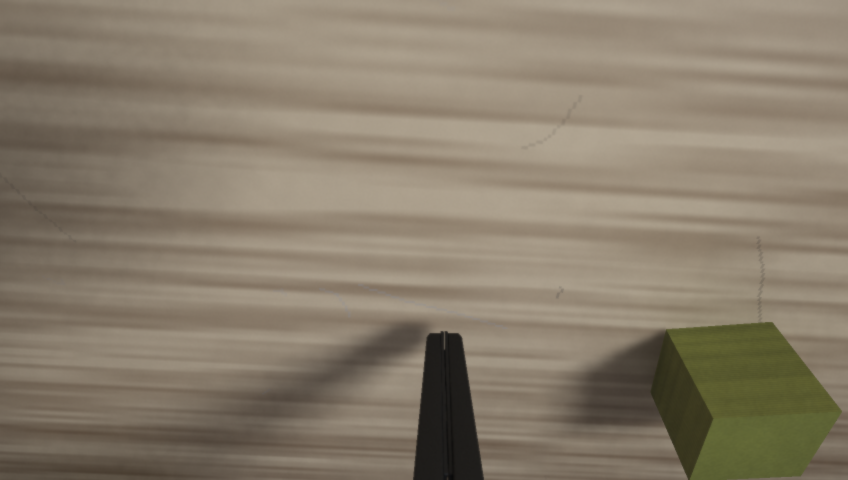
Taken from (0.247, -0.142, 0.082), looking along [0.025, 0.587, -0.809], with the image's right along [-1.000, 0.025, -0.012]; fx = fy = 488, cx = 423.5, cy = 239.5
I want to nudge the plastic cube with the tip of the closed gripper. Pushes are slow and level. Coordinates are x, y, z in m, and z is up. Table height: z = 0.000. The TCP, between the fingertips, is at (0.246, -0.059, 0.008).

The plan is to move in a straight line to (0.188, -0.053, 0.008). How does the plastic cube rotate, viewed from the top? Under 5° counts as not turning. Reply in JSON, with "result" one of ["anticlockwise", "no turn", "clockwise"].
{"result": "clockwise"}

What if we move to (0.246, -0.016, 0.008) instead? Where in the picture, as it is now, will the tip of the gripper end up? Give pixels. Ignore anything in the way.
(444, 449)

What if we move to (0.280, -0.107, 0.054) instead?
(72, 364)

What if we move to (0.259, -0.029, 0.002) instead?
(396, 402)

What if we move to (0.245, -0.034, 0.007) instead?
(446, 407)

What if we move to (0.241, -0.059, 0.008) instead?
(465, 341)
